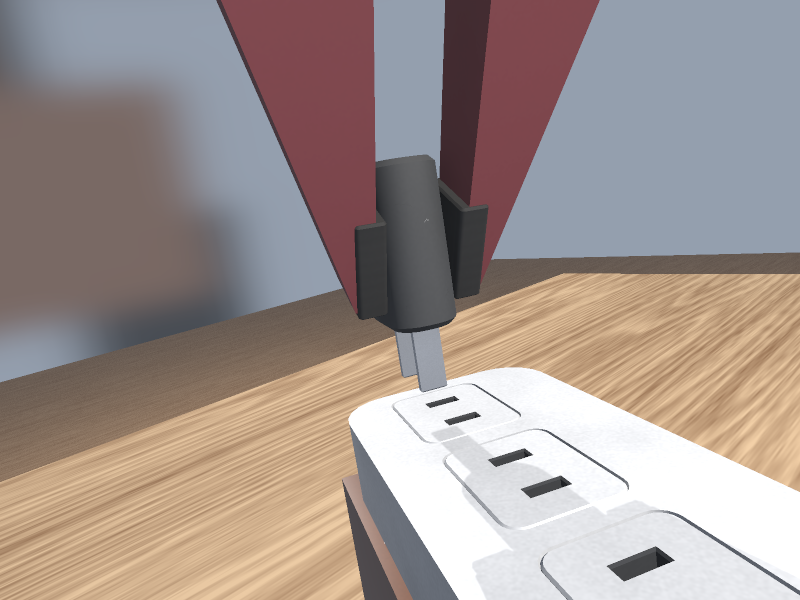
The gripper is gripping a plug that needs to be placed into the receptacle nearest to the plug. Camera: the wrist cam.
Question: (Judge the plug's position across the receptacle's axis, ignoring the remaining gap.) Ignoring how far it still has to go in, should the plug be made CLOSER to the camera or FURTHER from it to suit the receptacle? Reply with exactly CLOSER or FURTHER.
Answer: FURTHER
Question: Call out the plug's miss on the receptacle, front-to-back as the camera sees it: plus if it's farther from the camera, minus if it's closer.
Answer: -3 mm
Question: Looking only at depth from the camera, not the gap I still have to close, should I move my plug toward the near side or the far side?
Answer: Toward the far side.
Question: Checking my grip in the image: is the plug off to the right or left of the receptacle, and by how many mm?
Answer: Left, 6 mm
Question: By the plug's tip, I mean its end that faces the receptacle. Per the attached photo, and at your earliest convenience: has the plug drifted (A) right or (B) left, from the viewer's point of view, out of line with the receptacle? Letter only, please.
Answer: B
